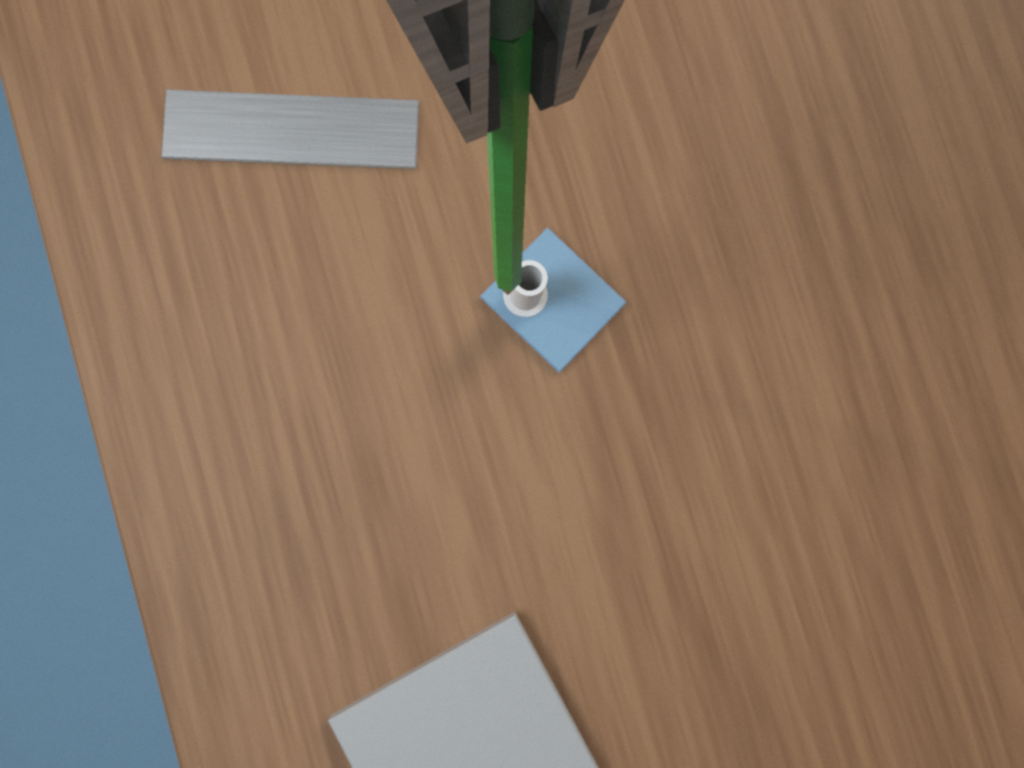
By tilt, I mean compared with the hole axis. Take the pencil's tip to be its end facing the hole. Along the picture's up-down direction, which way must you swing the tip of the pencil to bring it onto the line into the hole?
Upward
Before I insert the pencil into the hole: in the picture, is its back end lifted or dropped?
Lifted
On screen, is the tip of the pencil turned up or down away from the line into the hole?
down
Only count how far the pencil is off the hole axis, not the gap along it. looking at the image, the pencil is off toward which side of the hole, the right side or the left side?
the left side
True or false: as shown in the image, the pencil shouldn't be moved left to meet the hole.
True
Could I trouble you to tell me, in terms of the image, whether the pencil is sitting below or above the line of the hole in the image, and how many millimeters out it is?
Below, 9.0 mm
